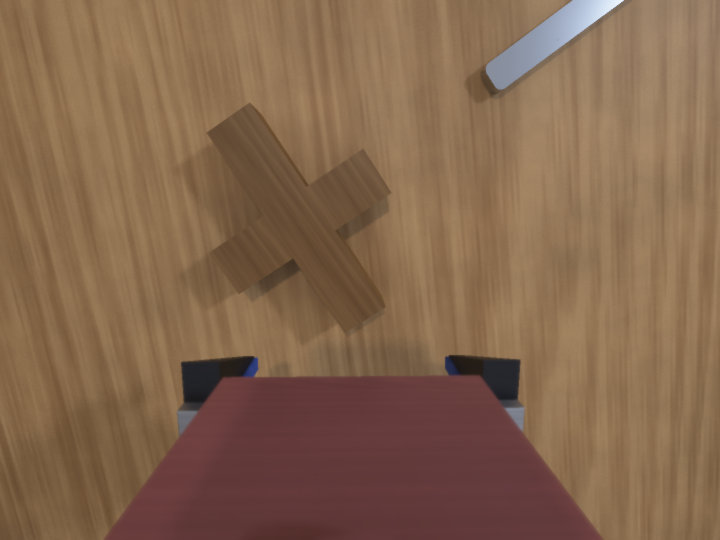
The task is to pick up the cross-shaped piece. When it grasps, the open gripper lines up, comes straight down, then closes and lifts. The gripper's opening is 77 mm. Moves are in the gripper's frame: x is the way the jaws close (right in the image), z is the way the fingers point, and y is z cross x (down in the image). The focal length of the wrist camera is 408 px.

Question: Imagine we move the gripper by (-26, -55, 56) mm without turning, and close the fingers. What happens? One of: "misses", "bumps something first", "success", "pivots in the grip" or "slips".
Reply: success
